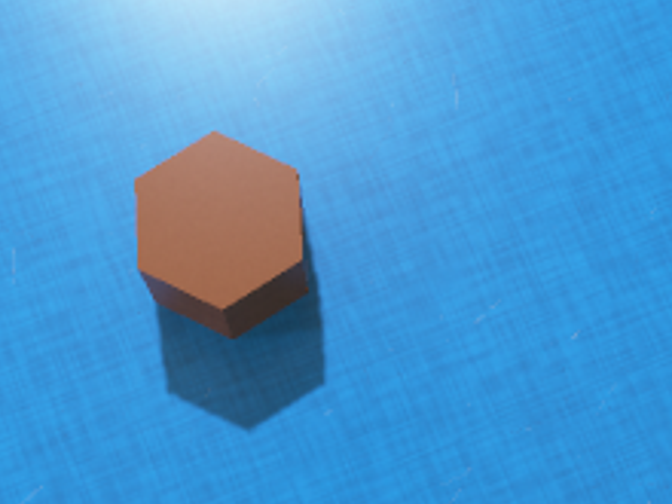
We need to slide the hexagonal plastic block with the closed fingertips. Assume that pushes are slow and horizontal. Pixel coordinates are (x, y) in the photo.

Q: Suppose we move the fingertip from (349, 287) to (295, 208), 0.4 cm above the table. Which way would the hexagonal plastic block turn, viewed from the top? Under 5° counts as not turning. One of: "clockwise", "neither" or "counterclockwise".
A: counterclockwise
